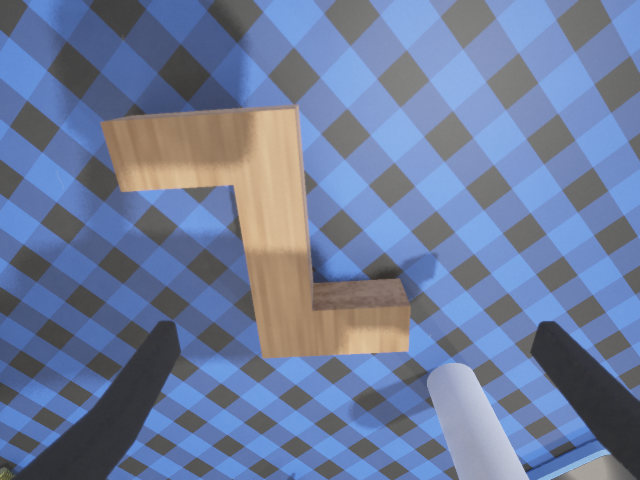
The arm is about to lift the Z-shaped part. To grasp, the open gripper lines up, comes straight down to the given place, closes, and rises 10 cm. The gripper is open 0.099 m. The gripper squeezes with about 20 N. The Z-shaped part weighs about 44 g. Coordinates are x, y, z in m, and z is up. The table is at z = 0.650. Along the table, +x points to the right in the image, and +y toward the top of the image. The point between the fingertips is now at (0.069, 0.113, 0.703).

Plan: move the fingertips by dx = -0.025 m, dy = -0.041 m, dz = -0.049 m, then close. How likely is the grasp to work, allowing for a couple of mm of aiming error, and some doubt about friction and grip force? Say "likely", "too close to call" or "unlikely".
unlikely

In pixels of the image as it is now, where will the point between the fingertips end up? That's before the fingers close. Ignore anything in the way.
(286, 339)
